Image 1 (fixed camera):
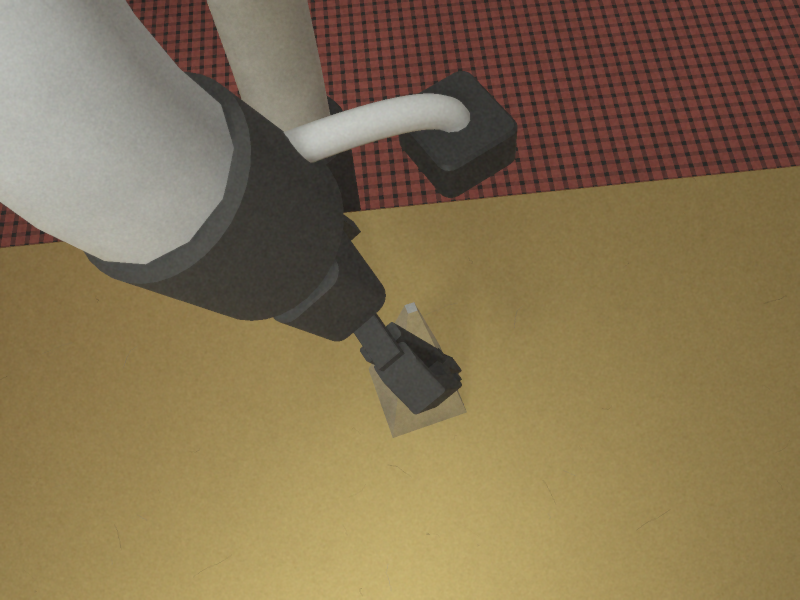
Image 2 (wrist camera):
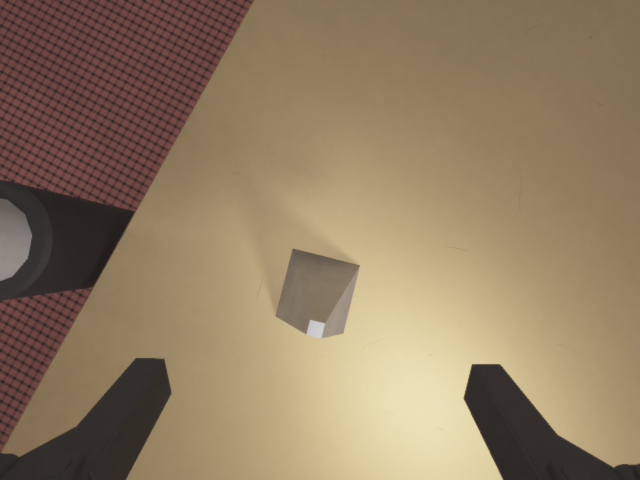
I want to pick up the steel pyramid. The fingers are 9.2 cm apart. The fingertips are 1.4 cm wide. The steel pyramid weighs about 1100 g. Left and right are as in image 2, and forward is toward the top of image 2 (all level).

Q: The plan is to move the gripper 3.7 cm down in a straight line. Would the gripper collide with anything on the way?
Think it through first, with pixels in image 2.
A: Path of the gripper's tip: (317, 378) to (318, 345)
Height above the table: 15.1 cm to 11.5 cm
Nothing is in the way.
Answer: No.
